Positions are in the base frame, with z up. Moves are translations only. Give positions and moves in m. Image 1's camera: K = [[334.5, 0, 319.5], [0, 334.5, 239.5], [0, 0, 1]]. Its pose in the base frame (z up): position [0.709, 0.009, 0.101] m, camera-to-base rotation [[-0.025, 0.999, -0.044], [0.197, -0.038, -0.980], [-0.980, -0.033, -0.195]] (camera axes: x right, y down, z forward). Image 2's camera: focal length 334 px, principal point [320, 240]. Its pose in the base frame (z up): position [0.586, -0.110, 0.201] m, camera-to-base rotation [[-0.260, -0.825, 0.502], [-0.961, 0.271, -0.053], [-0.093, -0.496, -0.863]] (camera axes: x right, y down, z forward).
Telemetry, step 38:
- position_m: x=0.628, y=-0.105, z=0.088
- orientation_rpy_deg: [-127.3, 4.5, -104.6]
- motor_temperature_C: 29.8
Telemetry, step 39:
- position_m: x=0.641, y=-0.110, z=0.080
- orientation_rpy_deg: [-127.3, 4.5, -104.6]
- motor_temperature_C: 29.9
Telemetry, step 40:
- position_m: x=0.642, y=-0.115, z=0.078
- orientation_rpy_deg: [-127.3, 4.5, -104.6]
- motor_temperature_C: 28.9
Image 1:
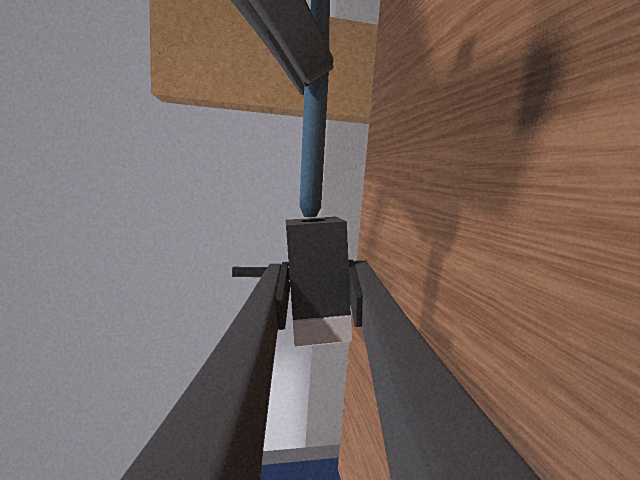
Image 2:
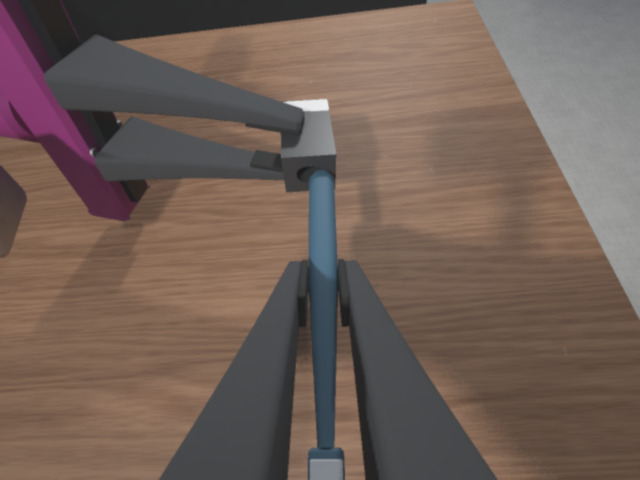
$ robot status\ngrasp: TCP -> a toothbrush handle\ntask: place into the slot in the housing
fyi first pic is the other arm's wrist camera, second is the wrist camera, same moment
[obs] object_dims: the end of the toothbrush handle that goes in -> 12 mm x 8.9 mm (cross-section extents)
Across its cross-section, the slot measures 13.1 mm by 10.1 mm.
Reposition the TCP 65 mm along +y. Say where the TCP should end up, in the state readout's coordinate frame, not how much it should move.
x=0.642, y=-0.050, z=0.078
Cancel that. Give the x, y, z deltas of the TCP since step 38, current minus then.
x=0.014, y=-0.010, z=-0.010
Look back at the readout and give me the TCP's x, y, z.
x=0.642, y=-0.115, z=0.078
